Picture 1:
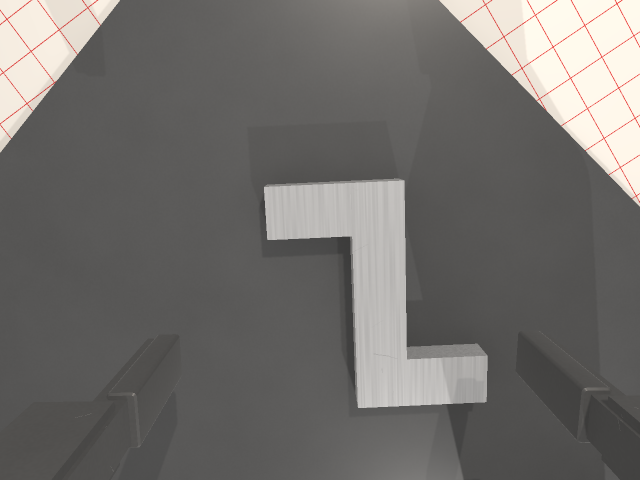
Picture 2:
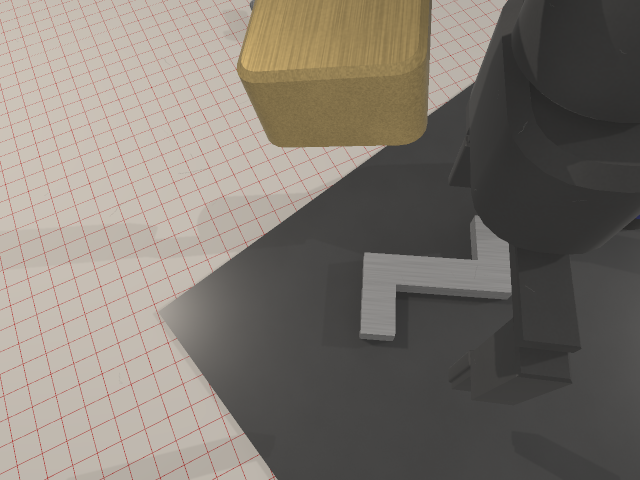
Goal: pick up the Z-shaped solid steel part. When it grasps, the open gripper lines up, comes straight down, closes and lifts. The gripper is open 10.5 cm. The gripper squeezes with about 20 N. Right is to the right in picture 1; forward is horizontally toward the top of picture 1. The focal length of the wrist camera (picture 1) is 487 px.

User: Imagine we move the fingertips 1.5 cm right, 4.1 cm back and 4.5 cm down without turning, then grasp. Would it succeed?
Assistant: Yes

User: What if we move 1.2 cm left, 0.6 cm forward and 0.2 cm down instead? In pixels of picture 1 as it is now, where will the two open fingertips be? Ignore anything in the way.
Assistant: [143, 334] and [476, 331]

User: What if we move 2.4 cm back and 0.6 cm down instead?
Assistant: [190, 414] and [503, 411]
